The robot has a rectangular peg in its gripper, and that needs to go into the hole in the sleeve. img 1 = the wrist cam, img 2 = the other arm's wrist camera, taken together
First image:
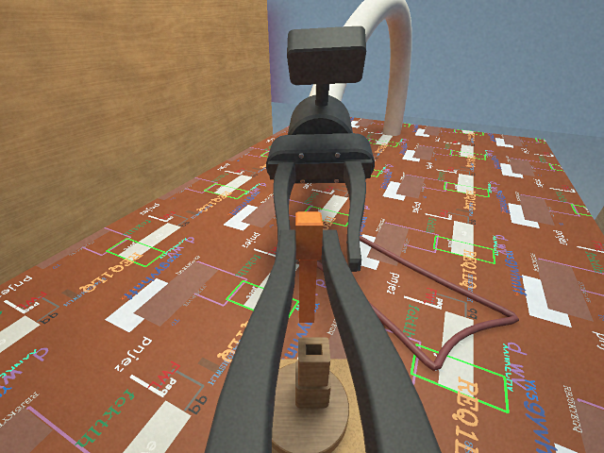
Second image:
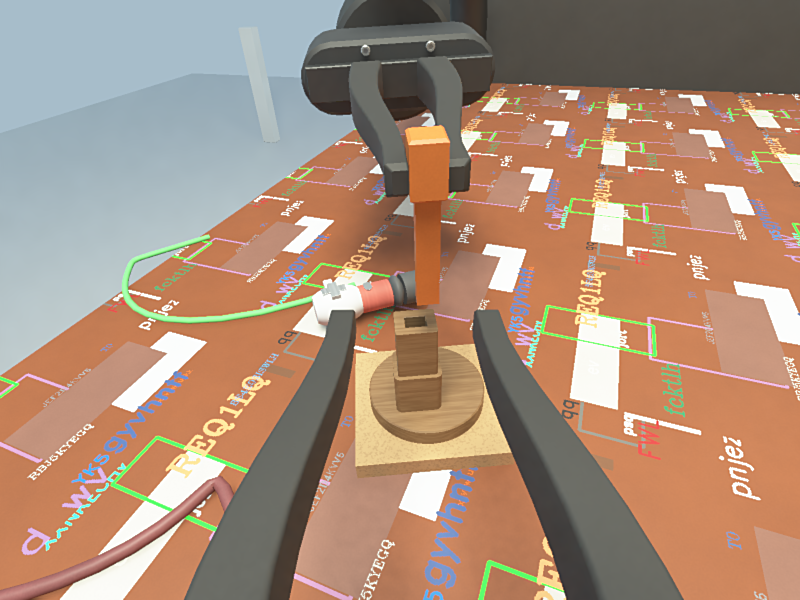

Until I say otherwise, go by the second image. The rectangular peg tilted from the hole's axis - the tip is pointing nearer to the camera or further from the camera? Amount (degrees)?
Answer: further, 3 deg
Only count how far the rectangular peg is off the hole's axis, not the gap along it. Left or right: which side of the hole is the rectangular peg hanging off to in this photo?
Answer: right
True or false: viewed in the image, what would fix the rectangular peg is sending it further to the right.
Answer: False
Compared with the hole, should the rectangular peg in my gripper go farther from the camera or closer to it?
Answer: It should go farther from the camera.
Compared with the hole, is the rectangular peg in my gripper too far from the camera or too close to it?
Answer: It's too close to the camera.
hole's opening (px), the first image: [313, 349]
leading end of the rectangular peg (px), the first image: [306, 318]
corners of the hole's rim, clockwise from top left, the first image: [305, 343], [321, 343], [322, 354], [306, 354]
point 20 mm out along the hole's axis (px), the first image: [315, 327]
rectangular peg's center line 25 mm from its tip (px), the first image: [307, 286]
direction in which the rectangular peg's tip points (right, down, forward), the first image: [0.00, 0.86, 0.51]
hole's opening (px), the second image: [415, 321]
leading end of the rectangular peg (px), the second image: [427, 299]
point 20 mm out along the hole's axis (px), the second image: [414, 285]
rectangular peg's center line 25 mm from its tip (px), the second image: [427, 249]
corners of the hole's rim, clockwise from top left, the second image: [403, 317], [424, 315], [426, 325], [405, 327]
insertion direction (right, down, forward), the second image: [0.05, 0.79, 0.62]
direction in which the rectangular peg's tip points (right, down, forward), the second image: [0.04, 0.75, 0.66]
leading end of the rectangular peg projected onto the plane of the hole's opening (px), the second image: [427, 332]
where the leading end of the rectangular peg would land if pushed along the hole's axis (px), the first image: [306, 337]
